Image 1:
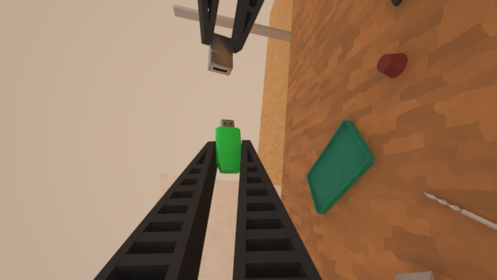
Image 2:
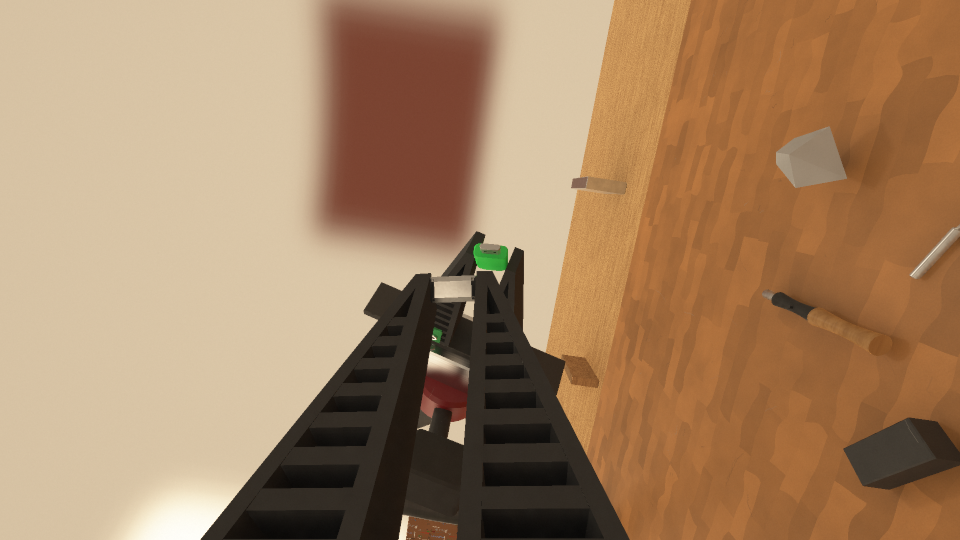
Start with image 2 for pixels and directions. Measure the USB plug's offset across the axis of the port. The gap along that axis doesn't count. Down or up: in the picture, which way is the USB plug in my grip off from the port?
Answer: up
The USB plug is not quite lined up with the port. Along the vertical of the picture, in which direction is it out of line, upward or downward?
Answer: Upward
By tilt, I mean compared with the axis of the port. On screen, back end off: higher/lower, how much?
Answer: Lower, 11.5°
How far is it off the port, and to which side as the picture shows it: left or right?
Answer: 8.7 mm to the right
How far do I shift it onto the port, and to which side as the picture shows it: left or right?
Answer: 8.7 mm to the left
